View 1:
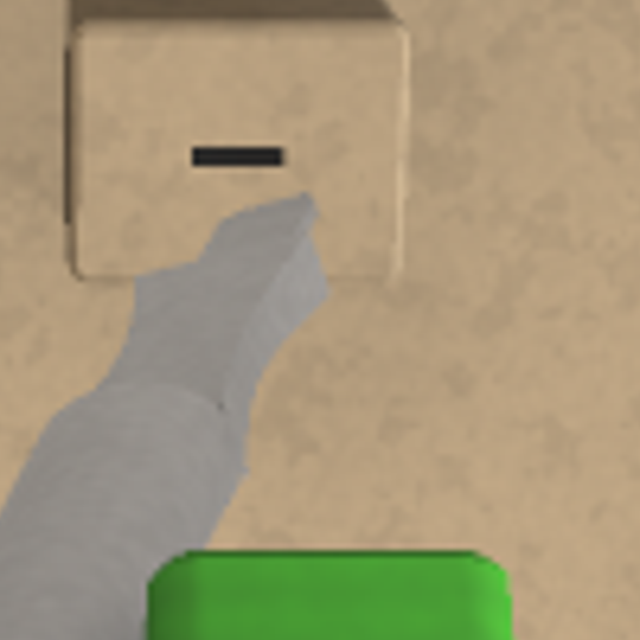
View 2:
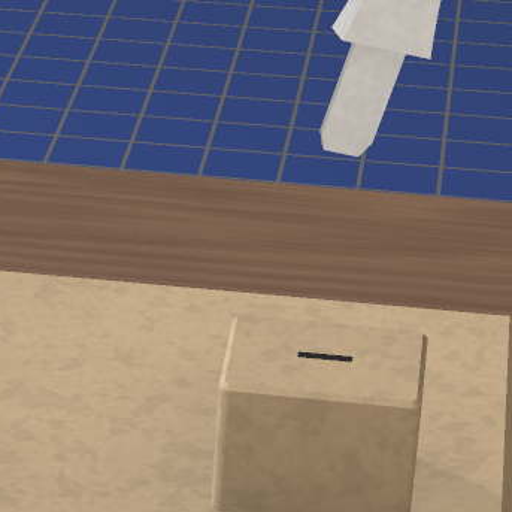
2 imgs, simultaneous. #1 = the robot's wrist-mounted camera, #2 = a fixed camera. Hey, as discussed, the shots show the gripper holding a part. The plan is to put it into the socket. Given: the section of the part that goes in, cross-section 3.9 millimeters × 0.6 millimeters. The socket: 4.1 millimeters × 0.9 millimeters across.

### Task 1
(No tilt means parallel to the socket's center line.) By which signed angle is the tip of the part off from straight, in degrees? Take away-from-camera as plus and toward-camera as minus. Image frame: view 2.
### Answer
-7.0°
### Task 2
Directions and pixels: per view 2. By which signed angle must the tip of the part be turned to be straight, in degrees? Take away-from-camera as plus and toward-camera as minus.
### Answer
+7.0°
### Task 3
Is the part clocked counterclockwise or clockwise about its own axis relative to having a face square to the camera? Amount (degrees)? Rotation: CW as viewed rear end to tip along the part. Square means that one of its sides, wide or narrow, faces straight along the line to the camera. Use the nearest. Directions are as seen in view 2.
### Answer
23.6° counterclockwise
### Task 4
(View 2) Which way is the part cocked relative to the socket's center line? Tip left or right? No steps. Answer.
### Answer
left
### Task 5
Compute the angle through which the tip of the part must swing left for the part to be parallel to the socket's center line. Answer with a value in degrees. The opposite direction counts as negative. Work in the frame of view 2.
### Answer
-14.7
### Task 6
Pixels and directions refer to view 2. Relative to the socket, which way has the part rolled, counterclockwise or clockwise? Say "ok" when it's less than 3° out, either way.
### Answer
counterclockwise
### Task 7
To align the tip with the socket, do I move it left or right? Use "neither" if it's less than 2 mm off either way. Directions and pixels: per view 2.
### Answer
neither
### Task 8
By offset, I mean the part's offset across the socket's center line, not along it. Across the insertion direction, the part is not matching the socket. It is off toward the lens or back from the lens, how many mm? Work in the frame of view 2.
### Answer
Toward the lens, 2 mm.
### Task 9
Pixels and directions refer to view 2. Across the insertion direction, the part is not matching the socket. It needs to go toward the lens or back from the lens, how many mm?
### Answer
Back from the lens, 2 mm.
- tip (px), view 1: x=274, y=206
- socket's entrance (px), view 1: x=238, y=156
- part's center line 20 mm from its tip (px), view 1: x=166, y=408
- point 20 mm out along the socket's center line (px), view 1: x=274, y=264
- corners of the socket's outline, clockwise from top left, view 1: x=192, y=146, x=285, y=146, x=284, y=166, x=191, y=166
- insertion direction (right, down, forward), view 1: [0.00, -0.32, 0.95]
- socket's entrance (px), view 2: x=325, y=356
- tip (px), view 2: x=340, y=152
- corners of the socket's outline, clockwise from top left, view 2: x=298, y=351, x=352, y=356, x=352, y=362, x=297, y=357
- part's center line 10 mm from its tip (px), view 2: x=388, y=23
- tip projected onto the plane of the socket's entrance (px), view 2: x=321, y=367
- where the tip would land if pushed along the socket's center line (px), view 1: x=242, y=117
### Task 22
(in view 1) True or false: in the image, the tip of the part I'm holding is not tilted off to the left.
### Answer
True
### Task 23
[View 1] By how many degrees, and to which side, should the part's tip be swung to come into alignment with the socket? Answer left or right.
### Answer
14.5 degrees, left
